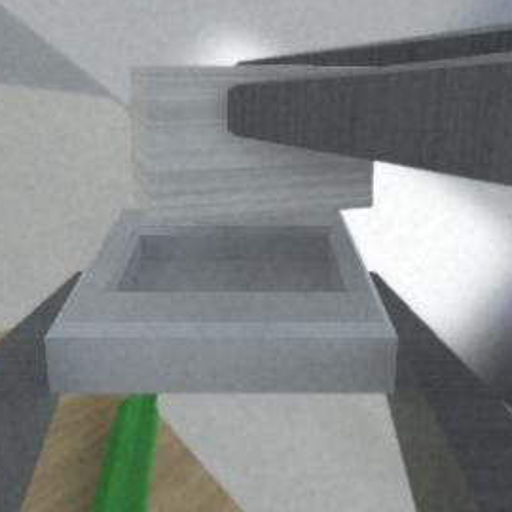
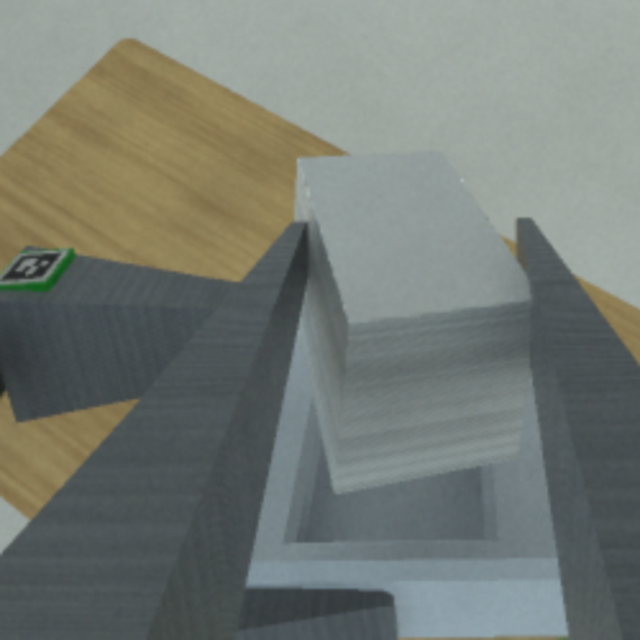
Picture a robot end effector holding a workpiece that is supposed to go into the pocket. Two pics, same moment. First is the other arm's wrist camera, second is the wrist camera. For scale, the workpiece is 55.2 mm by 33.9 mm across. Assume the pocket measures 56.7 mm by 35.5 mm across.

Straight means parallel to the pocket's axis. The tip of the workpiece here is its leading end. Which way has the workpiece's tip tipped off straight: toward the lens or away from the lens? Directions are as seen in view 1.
Toward the lens, by 7°.
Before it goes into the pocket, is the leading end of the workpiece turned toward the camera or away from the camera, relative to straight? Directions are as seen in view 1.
toward
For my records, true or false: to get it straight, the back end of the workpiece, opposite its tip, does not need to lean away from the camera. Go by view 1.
True
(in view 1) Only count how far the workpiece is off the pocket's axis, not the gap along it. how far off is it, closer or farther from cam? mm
closer, 1.3 mm
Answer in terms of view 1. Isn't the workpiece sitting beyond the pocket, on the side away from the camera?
No
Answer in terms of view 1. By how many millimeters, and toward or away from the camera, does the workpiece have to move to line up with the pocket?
1.3 mm away from the camera.
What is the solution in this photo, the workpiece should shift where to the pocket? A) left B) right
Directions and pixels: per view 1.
A
